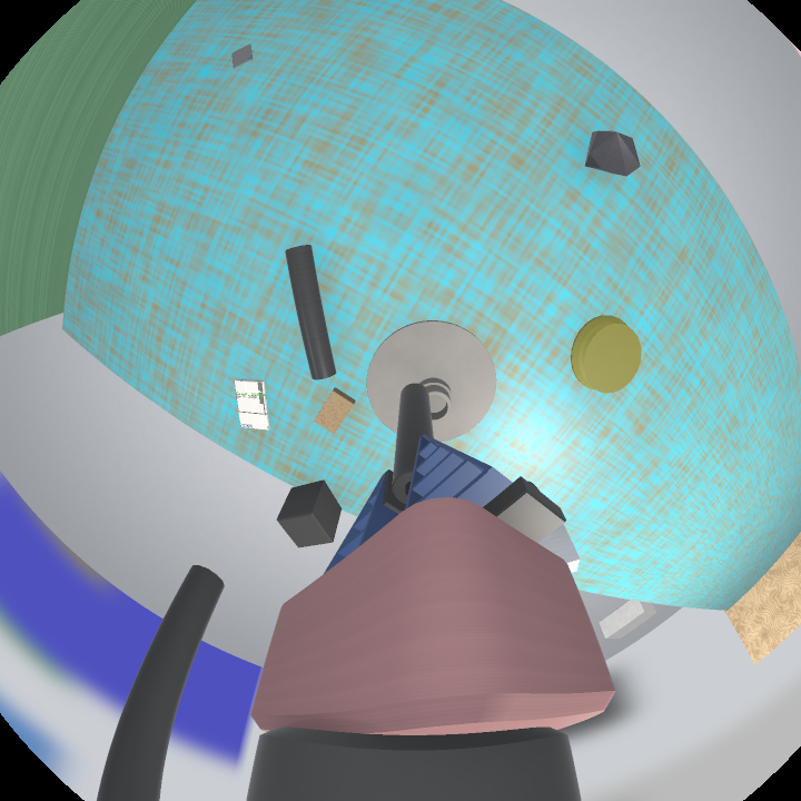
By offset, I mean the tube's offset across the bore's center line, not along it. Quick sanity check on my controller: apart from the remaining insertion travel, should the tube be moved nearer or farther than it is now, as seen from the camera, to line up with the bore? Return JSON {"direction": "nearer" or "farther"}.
{"direction": "farther"}
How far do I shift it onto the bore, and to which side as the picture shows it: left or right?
13.5 mm to the right
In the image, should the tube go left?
No
